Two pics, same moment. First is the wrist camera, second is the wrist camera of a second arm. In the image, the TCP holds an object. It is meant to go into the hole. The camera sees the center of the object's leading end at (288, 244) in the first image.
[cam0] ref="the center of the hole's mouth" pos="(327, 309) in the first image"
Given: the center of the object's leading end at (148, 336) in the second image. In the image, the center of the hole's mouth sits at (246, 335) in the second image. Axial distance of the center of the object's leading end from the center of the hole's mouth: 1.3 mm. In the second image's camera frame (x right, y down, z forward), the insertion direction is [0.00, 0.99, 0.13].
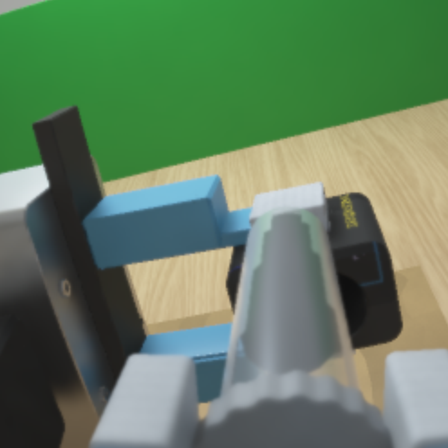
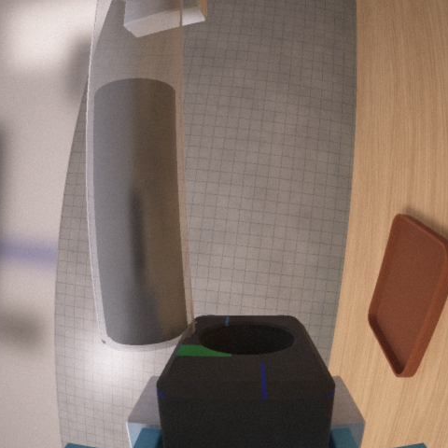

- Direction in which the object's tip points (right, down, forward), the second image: [0.05, 0.99, 0.11]
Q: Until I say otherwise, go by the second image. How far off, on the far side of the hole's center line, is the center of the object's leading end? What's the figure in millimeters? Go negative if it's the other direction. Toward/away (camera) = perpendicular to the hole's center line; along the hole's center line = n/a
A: -2.7
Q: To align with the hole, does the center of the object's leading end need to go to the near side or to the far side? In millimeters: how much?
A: Far side, 2.7 mm
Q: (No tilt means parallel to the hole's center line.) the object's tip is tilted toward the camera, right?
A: yes
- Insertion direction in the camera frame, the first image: [-0.02, -0.22, 0.97]
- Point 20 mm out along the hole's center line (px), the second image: (247, 240)
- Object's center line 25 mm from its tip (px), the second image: (136, 210)
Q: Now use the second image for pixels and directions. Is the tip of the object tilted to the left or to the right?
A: The tip is tilted to the right.
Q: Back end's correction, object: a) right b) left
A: a
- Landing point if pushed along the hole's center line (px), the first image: (288, 242)
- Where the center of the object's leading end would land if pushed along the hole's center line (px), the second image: (148, 343)
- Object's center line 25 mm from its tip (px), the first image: (288, 283)
